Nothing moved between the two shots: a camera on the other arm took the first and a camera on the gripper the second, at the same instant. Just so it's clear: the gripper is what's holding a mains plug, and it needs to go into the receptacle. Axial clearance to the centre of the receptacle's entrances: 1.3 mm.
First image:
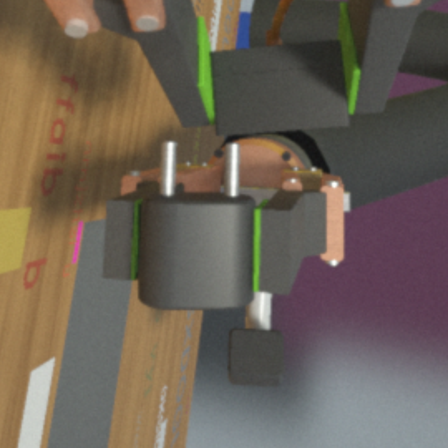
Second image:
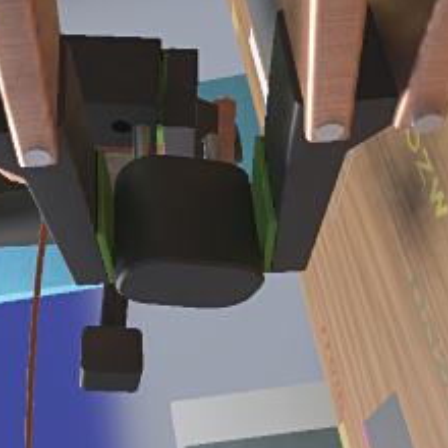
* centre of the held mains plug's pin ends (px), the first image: [201, 141]
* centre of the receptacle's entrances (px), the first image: [282, 130]
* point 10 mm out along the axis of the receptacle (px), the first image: [285, 165]
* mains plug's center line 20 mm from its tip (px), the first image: [198, 211]
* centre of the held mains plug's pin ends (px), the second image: [176, 132]
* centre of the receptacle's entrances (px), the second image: [85, 125]
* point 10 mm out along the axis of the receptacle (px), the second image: [81, 155]
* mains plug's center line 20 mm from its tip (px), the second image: [182, 197]
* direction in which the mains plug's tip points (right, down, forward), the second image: [-0.01, -0.83, 0.55]
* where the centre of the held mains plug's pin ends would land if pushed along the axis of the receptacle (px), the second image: [176, 128]
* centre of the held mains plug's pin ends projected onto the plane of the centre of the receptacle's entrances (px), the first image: [200, 137]
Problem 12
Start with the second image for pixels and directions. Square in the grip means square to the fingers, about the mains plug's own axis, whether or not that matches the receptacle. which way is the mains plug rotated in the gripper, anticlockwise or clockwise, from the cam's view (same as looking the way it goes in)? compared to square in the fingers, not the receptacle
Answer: clockwise
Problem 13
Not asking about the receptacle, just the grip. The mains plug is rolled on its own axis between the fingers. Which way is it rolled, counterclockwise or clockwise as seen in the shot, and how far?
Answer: Clockwise, 19.7°
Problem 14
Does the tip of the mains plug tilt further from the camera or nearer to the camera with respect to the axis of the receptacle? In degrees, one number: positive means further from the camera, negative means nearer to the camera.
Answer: +0.9
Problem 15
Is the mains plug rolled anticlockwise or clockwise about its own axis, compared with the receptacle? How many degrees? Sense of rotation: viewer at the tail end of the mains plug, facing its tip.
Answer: 14.9° clockwise
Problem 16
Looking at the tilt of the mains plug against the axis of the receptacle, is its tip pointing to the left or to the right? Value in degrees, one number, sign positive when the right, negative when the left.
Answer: -6.3
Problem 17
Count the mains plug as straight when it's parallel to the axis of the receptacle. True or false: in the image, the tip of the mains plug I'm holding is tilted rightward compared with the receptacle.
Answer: False
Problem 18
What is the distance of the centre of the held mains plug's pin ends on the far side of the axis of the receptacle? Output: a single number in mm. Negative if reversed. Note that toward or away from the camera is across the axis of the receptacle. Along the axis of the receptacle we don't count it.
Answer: -2.2
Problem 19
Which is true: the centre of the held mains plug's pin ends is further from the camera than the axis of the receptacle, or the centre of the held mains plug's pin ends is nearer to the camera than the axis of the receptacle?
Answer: nearer
